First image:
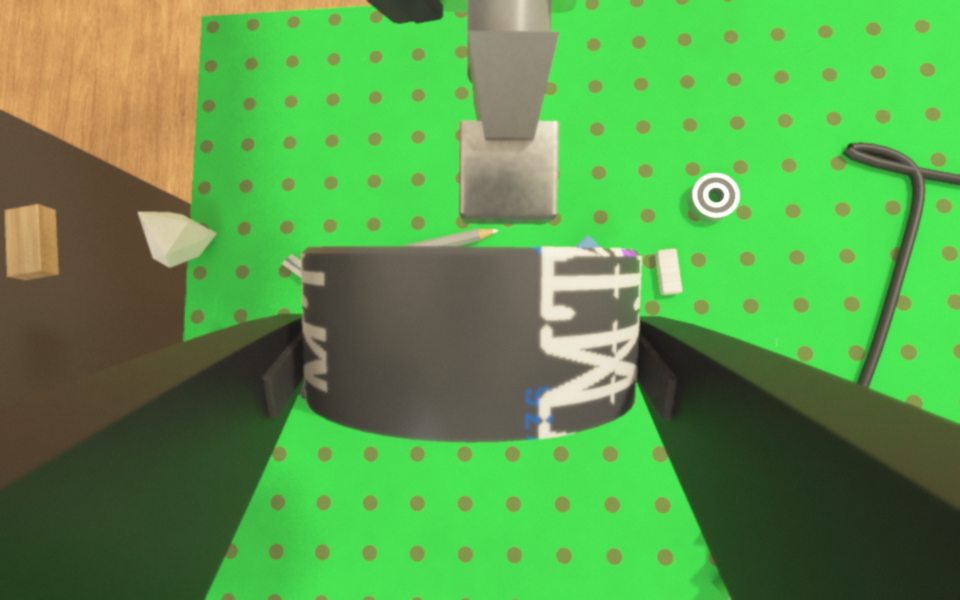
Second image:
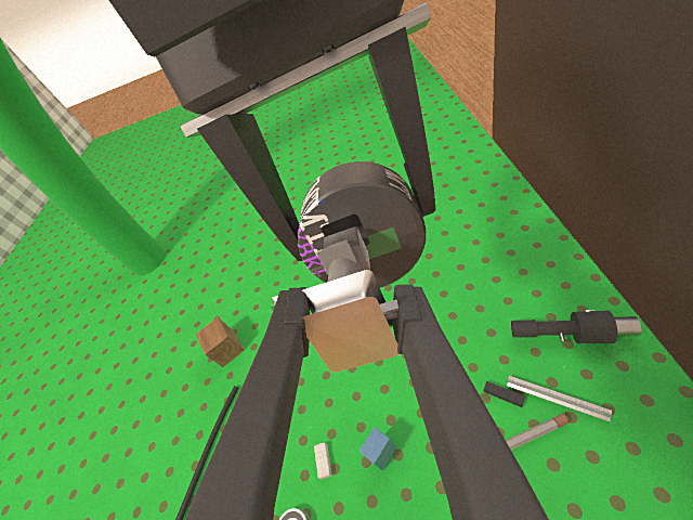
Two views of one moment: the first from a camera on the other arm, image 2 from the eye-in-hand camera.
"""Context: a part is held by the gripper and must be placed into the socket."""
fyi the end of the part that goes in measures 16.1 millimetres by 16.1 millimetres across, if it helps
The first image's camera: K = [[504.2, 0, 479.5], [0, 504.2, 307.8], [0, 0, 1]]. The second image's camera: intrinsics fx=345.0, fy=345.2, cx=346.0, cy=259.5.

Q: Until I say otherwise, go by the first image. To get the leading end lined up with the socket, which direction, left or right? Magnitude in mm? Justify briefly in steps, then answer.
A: Leading end at (506, 221), socket at (502, 248)
Gap along the axis ≈ 4.8 mm
Pushed straight in, it lands at (505, 248)
Its miss has a component of 2.9 px right
Scale that way ≈ 5.68 px/mm
Offset = 2.9 / 5.68 = 0.5 mm
So: left, 0.5 mm

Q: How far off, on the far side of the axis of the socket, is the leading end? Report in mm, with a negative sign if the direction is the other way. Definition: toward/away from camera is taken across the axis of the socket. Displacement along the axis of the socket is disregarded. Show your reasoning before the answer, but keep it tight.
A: The first image: leading end at (506, 221), socket at (502, 248)
The second image: leading end at (346, 245), socket at (345, 235)
Let g be the gap along the axis, d the offset away from the first image's camera, and s the offset to the right in the first image
s ≈ 0.5 mm
In the first image it looks 4.7 mm out along the axis: 1.0 g - 0.01 d = 4.7
In the second image it looks 4.3 mm out along the axis: 0.53 g + 0.81 d + 0.24 s = 4.3
Solving: g = 4.7 mm, d = 2.1 mm
So: 2.1

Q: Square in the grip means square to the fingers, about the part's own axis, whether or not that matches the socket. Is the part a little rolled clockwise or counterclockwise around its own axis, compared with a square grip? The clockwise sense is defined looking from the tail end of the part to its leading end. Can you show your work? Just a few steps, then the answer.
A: Across its leading end, its midline runs from (462, 221) to (549, 222)
Square in the fingers, that would run from (466, 222) to (548, 221)
So it's rolled about 21° counterclockwise
So: counterclockwise

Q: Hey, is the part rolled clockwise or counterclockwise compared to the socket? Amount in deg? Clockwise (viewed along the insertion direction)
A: clockwise, 1°

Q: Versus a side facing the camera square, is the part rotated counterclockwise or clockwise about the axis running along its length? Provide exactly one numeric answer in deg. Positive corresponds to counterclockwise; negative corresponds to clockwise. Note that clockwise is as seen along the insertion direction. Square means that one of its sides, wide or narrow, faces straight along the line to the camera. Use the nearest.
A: 2
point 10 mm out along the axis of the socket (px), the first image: (503, 190)
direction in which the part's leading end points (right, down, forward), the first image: [-0.01, 0.99, 0.10]
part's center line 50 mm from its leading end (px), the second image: (350, 326)
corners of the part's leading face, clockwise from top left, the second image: (324, 237), (356, 226), (367, 252), (337, 262)
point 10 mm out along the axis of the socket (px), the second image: (346, 247)
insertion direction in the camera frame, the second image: [-0.03, -0.59, 0.81]
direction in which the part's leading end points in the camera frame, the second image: [-0.03, -0.59, 0.80]
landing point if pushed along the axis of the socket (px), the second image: (346, 239)
